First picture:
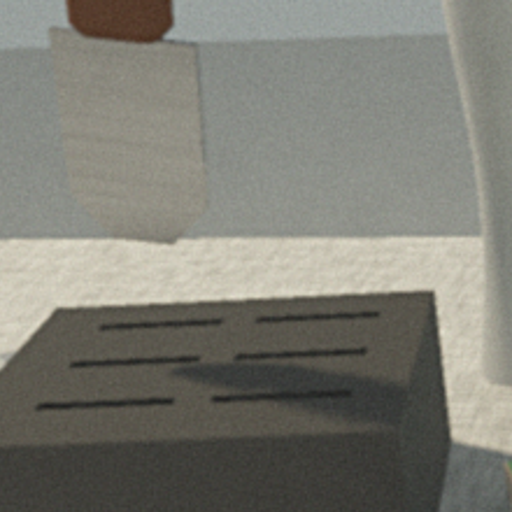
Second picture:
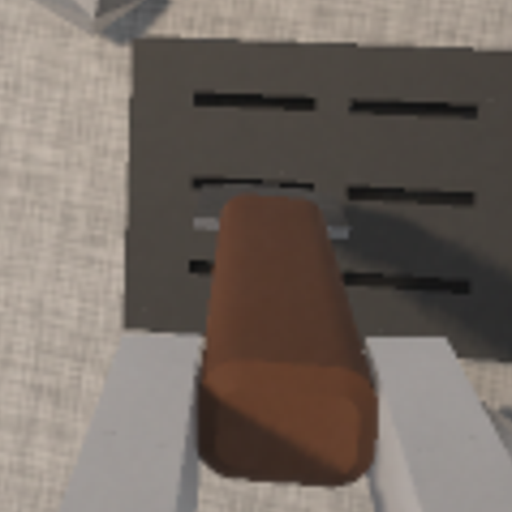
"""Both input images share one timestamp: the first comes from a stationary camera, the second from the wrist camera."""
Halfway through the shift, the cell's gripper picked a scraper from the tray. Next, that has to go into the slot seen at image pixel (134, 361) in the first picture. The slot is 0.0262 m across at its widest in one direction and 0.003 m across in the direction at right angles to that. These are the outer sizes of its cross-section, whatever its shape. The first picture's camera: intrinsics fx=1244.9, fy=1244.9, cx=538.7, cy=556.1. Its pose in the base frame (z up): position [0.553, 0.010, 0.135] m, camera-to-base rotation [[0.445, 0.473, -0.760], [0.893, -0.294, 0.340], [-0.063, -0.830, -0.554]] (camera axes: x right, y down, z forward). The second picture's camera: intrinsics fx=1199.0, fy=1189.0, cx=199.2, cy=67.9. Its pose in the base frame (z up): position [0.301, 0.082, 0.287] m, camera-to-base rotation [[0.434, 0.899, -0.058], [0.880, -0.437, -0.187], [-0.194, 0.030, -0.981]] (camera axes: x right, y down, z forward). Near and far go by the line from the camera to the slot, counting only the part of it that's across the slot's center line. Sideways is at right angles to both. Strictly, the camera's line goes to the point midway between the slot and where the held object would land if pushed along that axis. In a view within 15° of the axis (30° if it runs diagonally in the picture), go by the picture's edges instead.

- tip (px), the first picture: (144, 241)
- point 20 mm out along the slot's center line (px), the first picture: (108, 264)
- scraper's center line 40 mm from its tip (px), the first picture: (121, 16)
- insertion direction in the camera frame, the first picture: [0.06, 0.83, 0.55]
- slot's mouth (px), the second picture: (251, 186)
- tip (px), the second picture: (268, 188)
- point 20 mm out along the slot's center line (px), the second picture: (236, 199)
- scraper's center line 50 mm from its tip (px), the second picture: (272, 246)
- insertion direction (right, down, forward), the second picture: [0.19, -0.03, 0.98]
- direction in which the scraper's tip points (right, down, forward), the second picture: [0.04, -0.08, 1.00]
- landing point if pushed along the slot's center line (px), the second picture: (283, 174)
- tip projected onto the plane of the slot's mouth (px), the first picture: (172, 353)
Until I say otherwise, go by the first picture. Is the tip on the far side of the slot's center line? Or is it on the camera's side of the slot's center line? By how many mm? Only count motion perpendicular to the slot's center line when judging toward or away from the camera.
far side, 0.3 mm
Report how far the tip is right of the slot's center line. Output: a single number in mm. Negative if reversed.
7.3
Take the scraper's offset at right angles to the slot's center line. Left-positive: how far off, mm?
-7.3 mm
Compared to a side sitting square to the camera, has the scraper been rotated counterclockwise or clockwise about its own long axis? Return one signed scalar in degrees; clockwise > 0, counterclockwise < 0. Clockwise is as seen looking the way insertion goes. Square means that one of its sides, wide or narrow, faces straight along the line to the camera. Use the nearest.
20
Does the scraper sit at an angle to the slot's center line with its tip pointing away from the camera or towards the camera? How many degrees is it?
away, 6°
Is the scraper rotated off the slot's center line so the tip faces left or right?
left
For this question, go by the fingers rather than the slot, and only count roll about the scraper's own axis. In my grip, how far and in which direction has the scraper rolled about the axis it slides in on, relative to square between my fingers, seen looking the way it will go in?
4° clockwise
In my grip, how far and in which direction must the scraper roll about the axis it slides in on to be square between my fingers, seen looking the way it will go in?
4° counterclockwise
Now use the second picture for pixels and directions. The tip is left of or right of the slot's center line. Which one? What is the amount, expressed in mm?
right, 6.7 mm
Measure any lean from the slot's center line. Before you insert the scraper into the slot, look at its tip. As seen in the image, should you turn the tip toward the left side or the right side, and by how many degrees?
The right side, 9 degrees
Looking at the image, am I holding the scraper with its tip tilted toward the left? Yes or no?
Yes
